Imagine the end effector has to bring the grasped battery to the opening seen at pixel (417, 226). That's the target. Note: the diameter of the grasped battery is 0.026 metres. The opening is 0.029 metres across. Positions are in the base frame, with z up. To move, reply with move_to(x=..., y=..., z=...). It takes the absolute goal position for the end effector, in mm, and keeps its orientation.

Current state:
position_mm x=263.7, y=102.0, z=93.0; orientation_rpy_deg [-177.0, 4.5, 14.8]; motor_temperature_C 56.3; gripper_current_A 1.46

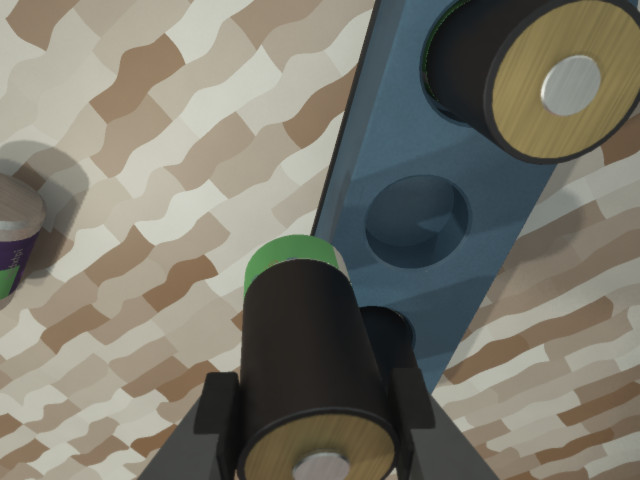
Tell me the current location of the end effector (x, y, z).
x=263.7, y=102.0, z=93.0
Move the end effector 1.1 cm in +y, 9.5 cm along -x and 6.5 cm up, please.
move_to(x=168.7, y=113.0, z=158.0)
